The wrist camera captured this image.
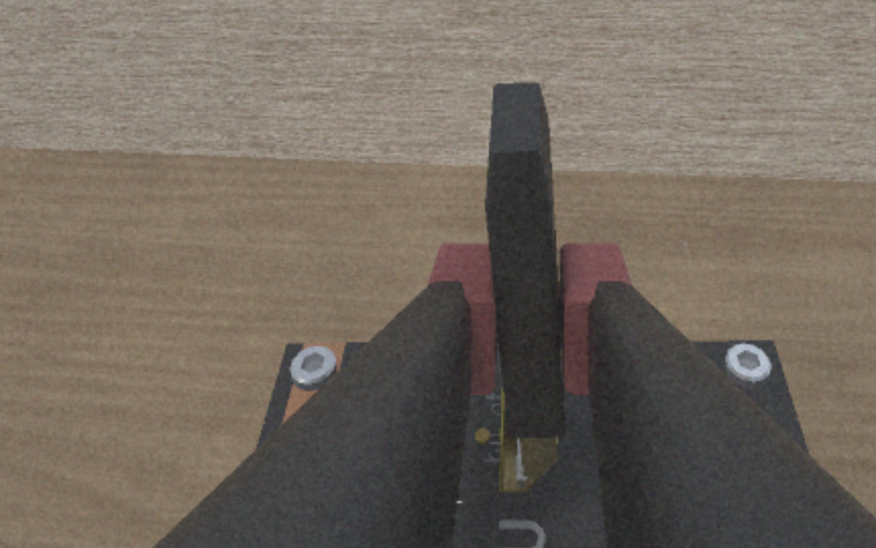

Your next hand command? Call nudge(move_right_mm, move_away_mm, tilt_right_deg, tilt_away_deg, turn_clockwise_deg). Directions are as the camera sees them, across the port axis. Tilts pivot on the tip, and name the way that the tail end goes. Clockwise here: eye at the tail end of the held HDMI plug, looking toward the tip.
nudge(-2.5, 1.2, 3, -3, 0)
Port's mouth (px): [521, 436]
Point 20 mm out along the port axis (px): [521, 334]
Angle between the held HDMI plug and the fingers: 66.7°
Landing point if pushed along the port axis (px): [540, 444]
